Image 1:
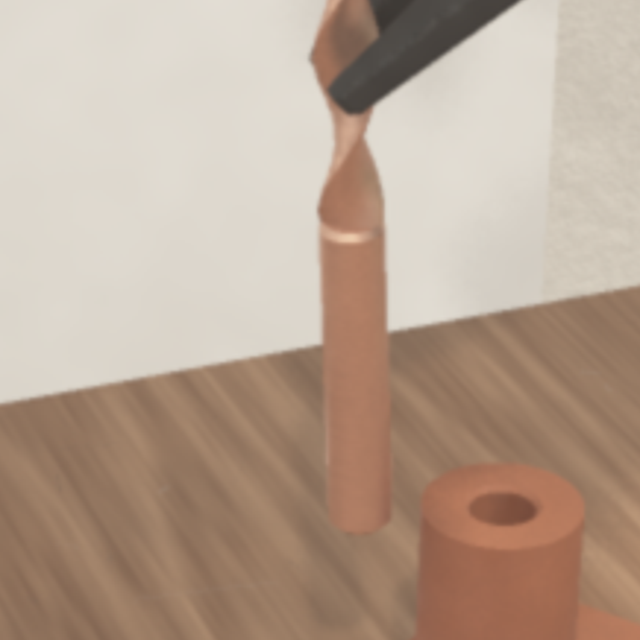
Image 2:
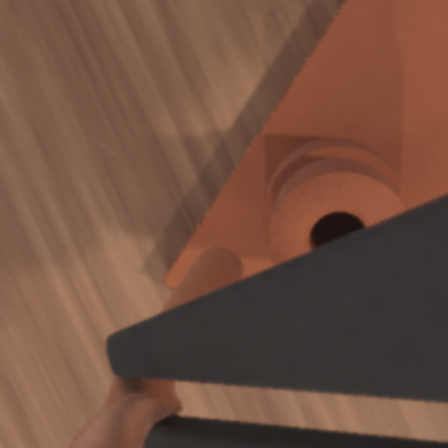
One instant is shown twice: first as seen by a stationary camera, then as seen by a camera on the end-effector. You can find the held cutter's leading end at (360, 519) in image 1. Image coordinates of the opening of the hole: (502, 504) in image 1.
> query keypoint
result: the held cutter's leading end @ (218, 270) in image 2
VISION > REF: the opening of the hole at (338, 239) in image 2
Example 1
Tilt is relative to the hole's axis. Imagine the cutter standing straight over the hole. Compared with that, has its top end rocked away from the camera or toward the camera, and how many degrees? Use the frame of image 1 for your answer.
Toward the camera, 2.1 degrees.
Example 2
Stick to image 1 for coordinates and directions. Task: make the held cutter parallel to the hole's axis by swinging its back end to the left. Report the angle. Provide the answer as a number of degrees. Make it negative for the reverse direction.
-2.7
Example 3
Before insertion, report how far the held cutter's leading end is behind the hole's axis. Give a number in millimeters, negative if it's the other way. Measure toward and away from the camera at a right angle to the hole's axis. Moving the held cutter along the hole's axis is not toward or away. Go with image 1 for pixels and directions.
-5.9
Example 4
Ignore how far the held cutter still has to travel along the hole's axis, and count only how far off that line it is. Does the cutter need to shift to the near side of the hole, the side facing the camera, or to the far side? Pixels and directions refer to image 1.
far
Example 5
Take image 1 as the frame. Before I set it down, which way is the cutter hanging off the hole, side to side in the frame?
Left
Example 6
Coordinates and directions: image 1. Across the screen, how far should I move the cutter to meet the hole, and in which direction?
19.6 mm to the right
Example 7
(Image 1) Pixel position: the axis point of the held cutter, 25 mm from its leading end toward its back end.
(355, 364)
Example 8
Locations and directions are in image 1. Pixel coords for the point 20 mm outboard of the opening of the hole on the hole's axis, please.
(509, 380)
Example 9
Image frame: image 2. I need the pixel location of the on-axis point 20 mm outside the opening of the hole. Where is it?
(342, 261)
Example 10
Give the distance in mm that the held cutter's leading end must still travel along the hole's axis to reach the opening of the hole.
0.4 mm
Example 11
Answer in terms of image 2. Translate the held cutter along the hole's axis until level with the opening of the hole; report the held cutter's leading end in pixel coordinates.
(218, 270)
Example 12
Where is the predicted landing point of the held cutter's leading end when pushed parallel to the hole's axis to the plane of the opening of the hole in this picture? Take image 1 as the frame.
(360, 522)
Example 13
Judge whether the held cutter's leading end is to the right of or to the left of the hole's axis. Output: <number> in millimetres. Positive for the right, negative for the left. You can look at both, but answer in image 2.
-19.4
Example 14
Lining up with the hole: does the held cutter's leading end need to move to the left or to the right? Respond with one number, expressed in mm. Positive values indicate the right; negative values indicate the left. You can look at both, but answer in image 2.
19.4
